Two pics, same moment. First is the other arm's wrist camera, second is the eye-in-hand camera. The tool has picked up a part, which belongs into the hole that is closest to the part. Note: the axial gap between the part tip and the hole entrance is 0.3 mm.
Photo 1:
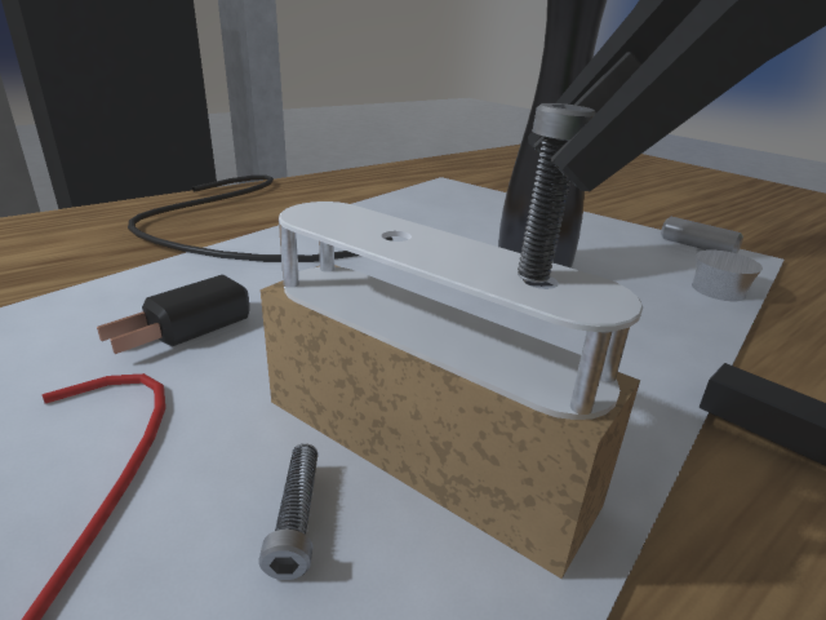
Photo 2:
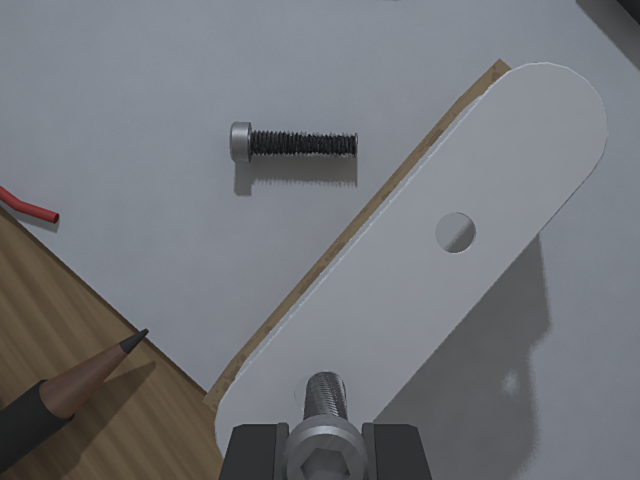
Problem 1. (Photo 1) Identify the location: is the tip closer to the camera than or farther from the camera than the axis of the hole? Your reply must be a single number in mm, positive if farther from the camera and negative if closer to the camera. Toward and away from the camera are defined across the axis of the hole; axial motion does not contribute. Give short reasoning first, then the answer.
Photo 1: tip at (533, 276), hole at (540, 281)
Photo 2: tip at (325, 388), hole at (314, 394)
Let g be the gap along the axis, d the offset away from photo 1's camera, and s the offset to the right in photo 1
s ≈ -1.9 mm
In photo 1 it looks 0.9 mm out along the axis: 0.92 g + 0.4 d = 0.9
In photo 2 it looks 2.1 mm across the axis (right is positive): 0.96 d - 0.27 s = 2.1
Solving: g = 0.3 mm, d = 1.7 mm
Final answer: 1.7
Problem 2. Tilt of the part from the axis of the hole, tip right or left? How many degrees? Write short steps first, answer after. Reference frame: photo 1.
Tip at (533, 276)
30 mm back along its center line: (559, 148)
If it were straight, that would be at (554, 148)
The difference has a component of 5.0 px right
At about 4.8 px/mm, that's 5.0 / 4.8 = 1.0 mm
Its back end leans asin(1.0 / 30) = 2° that way, so its tip points left
Final answer: left, 2 degrees
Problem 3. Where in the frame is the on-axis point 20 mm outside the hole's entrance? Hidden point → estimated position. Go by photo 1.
(554, 198)
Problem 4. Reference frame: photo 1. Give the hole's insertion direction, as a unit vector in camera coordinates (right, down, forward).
[-0.04, 0.88, 0.47]
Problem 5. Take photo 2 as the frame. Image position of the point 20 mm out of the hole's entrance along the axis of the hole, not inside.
(312, 426)
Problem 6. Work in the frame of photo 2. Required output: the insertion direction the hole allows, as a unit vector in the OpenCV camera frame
[0.00, -0.02, 1.00]
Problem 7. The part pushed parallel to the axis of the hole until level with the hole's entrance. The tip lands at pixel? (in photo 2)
(325, 388)
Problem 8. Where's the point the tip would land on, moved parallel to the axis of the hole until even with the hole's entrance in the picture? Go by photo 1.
(533, 277)
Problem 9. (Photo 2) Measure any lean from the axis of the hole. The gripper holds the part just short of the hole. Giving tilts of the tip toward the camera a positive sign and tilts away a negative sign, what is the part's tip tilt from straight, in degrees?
+2°
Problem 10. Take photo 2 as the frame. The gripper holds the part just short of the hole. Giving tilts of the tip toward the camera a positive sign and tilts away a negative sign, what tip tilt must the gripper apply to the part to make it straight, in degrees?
-2°
